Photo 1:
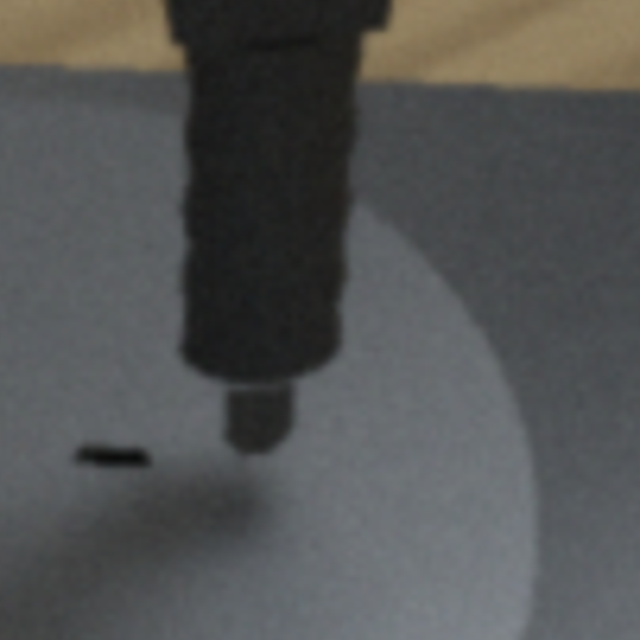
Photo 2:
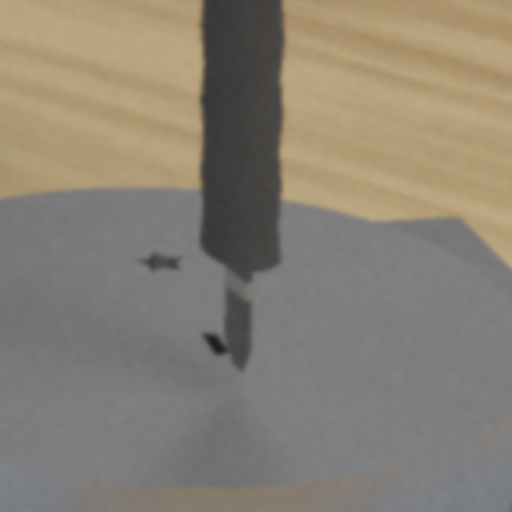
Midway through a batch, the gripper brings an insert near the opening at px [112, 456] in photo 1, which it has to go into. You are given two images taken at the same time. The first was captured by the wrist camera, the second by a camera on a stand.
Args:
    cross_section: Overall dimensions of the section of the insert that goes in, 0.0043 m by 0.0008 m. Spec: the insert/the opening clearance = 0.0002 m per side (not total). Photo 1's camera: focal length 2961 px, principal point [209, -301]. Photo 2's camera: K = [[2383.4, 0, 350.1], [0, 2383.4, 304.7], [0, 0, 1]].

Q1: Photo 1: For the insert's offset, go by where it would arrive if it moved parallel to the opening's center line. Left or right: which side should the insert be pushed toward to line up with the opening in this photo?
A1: left

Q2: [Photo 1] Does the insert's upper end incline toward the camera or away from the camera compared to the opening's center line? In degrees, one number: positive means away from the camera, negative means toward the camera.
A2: -2

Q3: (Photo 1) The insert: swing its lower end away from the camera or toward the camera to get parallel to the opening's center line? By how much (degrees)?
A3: 2 deg toward

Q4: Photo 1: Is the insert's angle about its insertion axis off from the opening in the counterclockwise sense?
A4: Yes.

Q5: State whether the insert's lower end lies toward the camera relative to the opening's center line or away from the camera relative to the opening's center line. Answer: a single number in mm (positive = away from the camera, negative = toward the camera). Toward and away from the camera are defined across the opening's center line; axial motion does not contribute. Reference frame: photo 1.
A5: -1

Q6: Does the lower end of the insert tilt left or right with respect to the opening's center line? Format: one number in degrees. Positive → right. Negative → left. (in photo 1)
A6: 1

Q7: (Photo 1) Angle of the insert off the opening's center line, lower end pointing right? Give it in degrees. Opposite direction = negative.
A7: 1

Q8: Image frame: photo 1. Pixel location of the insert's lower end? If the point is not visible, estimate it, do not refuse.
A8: [256, 452]

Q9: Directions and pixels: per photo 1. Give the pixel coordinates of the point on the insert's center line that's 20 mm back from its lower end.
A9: [265, 241]

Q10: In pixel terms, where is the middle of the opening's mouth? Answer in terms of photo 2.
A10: [215, 343]

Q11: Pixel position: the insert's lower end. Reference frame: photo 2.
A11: [238, 368]

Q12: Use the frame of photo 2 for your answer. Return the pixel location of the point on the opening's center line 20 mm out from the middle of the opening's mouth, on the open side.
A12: [227, 128]

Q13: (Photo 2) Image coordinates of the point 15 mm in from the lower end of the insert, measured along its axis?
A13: [240, 201]

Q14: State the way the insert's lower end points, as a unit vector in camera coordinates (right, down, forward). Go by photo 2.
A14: [-0.03, 0.92, 0.40]

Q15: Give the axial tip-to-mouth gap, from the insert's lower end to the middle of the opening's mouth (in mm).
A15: 2

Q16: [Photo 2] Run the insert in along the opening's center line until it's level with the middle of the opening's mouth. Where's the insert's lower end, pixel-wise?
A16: [237, 387]

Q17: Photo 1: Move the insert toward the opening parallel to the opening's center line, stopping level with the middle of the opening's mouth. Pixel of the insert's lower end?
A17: [254, 471]

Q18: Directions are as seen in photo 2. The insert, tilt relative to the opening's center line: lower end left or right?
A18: Right

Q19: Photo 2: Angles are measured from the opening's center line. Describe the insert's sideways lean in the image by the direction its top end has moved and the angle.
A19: Left, 3°
